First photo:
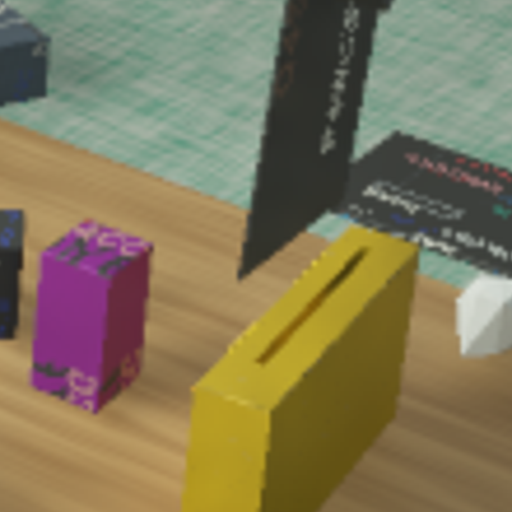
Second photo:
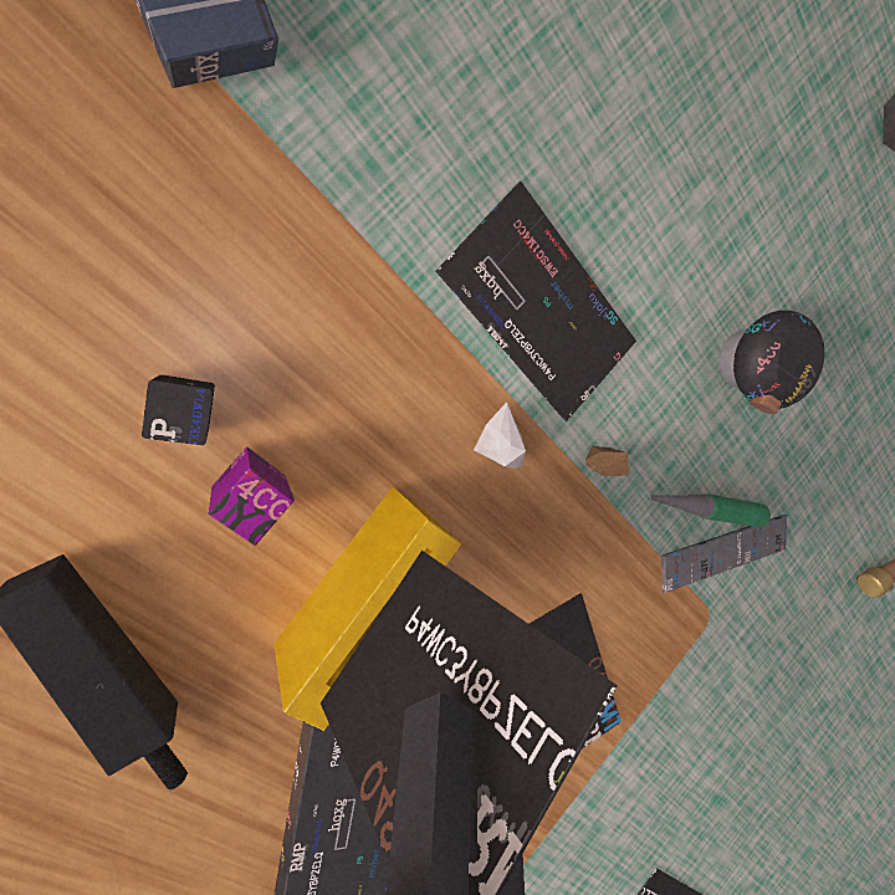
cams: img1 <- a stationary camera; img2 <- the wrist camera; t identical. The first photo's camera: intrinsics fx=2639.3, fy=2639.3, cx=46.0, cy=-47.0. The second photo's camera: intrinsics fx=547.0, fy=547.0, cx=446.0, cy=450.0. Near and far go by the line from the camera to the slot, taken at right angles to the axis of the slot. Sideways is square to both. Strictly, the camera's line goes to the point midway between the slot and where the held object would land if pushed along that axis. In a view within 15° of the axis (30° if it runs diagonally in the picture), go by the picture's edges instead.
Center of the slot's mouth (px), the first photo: (315, 303)
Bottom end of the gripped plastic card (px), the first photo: (292, 239)
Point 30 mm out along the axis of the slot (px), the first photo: (332, 174)
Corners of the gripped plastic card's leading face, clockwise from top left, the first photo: (239, 279), (337, 201), (341, 202), (243, 280)
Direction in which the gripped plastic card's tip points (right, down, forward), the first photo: [-0.13, 0.94, 0.31]
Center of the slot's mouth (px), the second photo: (379, 617)
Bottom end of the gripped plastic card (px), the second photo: (373, 624)
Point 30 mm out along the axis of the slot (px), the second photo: (406, 667)
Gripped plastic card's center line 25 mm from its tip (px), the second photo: (402, 662)
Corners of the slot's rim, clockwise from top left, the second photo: (427, 547), (432, 551), (331, 687), (325, 684)
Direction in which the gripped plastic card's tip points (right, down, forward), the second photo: [-0.43, -0.11, 0.89]
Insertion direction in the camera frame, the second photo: [-0.36, -0.19, 0.91]
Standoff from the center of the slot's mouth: 12 mm
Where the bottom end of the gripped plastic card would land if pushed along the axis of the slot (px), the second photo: (364, 606)
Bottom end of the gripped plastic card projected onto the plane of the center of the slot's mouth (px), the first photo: (285, 291)

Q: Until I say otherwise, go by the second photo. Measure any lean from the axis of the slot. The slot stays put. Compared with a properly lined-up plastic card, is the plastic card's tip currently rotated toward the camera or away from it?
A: The tip is rotated 2° away from the camera.

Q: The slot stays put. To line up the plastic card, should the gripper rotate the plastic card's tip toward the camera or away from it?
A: Rotate the tip 2° toward the camera.

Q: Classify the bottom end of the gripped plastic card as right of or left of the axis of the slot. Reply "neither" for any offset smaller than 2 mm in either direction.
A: Left

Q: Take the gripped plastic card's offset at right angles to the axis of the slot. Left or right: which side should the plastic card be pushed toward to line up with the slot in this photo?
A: right

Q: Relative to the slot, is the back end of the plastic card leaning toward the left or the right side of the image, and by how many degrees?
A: Toward the right side, 6 degrees

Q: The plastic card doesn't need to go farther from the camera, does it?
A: Yes, it does.

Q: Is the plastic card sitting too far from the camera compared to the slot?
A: No

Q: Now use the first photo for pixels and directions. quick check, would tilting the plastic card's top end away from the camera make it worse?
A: yes

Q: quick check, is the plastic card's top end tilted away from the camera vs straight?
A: yes

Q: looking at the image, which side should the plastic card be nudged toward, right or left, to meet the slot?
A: right

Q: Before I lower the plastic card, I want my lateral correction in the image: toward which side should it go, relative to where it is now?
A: The right.
